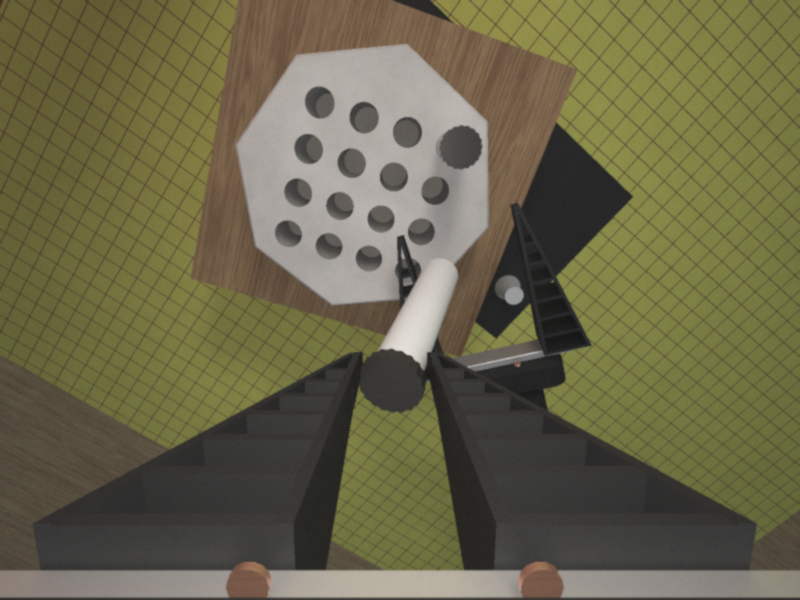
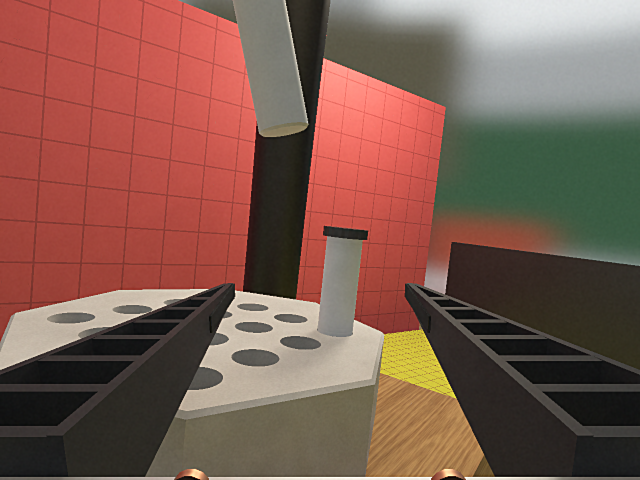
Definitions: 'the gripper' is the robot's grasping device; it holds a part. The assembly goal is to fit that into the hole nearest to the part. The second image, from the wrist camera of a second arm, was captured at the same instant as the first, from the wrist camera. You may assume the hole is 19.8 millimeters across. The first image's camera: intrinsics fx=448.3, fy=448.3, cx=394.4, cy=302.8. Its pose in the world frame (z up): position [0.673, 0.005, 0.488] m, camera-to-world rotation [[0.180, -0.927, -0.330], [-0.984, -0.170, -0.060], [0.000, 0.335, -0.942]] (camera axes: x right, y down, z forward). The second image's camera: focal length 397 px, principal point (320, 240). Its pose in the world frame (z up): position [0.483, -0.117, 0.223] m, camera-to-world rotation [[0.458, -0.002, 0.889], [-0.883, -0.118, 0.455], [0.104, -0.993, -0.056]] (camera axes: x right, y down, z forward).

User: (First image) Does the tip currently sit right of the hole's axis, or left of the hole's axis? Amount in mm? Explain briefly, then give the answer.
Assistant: Tip at (440, 274), hole at (421, 232)
Gap along the axis ≈ 91.3 mm
Pushed straight in, it lands at (428, 240)
Its miss has a component of 7.5 px right
Scale that way ≈ 1.37 px/mm
Offset = 7.5 / 1.37 = 5.5 mm
=> right, 5.5 mm
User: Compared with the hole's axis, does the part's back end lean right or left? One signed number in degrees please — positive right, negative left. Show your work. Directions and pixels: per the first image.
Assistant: Tip at (440, 274)
50 mm back along its center line: (421, 317)
If it were straight, that would be at (451, 305)
The difference has a component of 29.7 px left
At about 2.27 px/mm, that's 29.7 / 2.27 = 13.1 mm
Its back end leans asin(13.1 / 50) = 15° that way, so its tip points right
=> -15
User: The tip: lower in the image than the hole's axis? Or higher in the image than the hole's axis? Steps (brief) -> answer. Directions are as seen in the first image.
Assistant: Tip at (440, 274), hole at (421, 232)
Gap along the axis ≈ 91.3 mm
Pushed straight in, it lands at (428, 240)
Its miss has a component of 8.1 px down in the image
Scale that way ≈ 1.36 px/mm
Offset = 8.1 / 1.36 = 6.0 mm
=> lower
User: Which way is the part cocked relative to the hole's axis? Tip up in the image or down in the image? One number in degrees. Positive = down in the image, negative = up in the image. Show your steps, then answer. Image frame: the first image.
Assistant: Tip at (440, 274)
50 mm back along its center line: (421, 317)
If it were straight, that would be at (451, 305)
The difference has a component of 13.2 px down in the image
At about 2.13 px/mm, that's 13.2 / 2.13 = 6.2 mm
Its back end leans asin(6.2 / 50) = 7° that way, so its tip points up in the image
=> -7
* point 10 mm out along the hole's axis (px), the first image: (422, 234)
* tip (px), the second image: (284, 131)
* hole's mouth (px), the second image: (255, 357)
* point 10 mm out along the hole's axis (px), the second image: (257, 333)
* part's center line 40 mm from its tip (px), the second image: (263, 23)
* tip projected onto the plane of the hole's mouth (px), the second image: (261, 364)
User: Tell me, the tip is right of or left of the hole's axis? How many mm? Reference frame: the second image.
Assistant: right, 2.6 mm
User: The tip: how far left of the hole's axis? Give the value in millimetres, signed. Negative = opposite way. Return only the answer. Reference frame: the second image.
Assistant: -2.6
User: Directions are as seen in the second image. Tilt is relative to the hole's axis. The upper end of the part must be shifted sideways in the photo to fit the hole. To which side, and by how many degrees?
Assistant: Right, 17°
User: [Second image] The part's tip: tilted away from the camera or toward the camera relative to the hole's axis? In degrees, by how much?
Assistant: 0 deg
